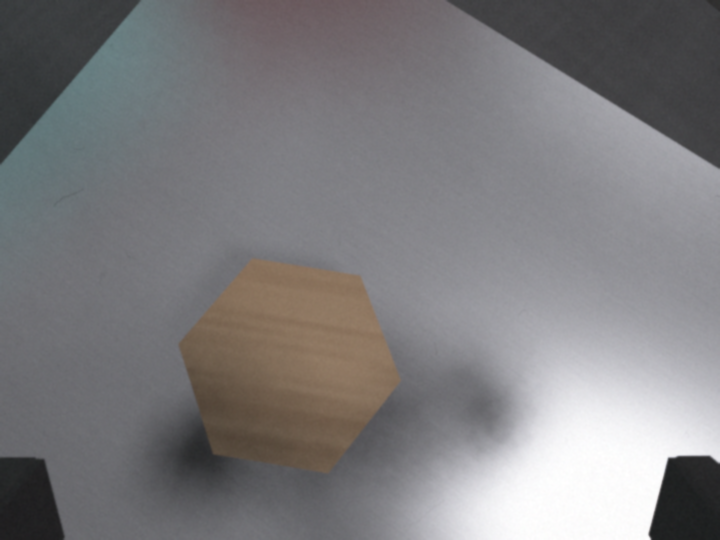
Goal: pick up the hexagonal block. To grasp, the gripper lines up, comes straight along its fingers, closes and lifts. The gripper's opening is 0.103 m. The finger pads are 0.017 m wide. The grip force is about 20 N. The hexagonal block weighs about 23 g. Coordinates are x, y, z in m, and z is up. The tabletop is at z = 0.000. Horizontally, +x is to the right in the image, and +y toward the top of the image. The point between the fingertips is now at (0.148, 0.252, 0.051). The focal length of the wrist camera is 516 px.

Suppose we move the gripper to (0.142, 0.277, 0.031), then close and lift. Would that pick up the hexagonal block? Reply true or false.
false
